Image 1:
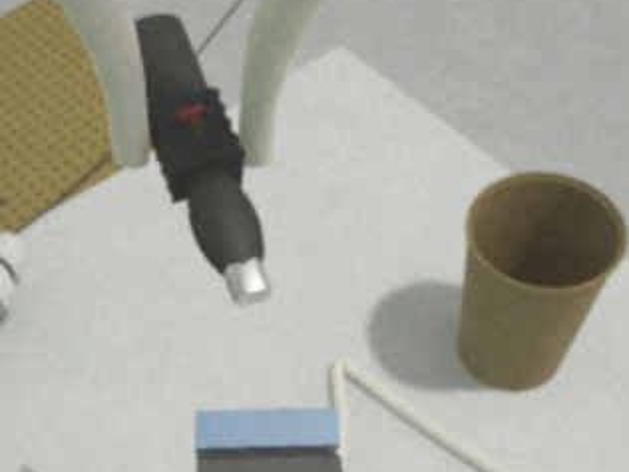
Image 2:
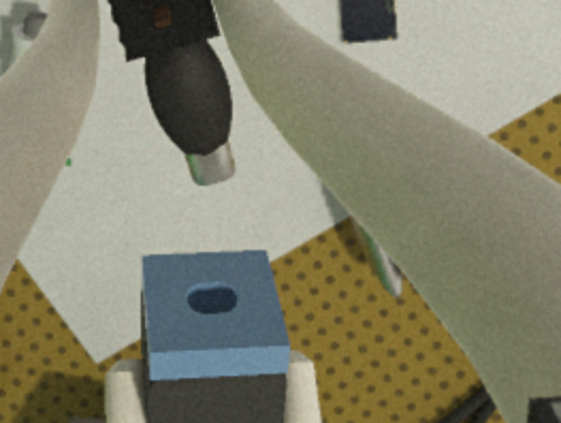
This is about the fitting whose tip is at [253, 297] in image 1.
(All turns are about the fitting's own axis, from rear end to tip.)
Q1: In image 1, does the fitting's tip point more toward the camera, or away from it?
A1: toward
